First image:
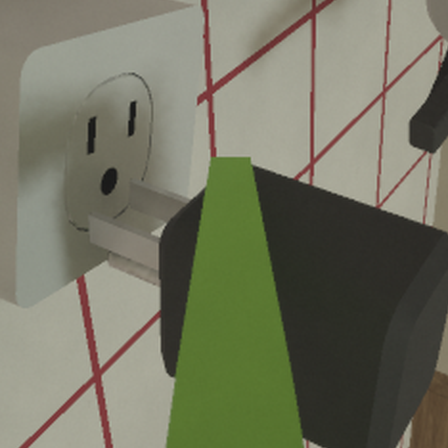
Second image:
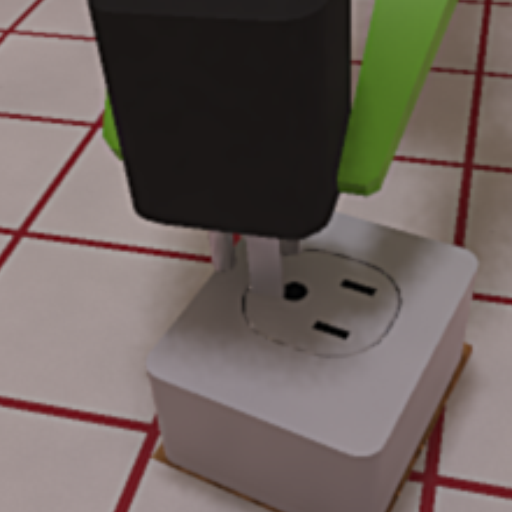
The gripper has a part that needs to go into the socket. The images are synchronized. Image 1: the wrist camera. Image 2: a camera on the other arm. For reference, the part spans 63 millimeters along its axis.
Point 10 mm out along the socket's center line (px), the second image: (321, 262)
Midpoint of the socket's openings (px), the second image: (321, 300)
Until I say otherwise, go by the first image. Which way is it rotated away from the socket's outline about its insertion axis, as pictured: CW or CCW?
CCW
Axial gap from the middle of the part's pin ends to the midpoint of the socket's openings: 2 mm
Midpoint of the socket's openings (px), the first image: (110, 152)
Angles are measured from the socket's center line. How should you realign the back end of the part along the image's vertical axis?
Tilt it up
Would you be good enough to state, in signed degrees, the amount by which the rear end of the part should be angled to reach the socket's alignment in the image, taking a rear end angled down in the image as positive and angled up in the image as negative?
-2°
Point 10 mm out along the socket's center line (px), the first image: (155, 166)
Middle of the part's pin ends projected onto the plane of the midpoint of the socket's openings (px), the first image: (104, 227)
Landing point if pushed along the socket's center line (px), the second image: (252, 275)
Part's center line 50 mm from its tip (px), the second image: (227, 36)
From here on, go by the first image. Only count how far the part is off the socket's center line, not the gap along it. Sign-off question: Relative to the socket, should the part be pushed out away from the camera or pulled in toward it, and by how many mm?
In toward the camera, 7 mm
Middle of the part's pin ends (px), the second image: (252, 269)
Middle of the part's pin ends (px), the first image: (111, 230)
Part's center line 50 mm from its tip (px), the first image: (349, 326)
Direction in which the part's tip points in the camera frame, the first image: [-0.87, -0.30, 0.40]
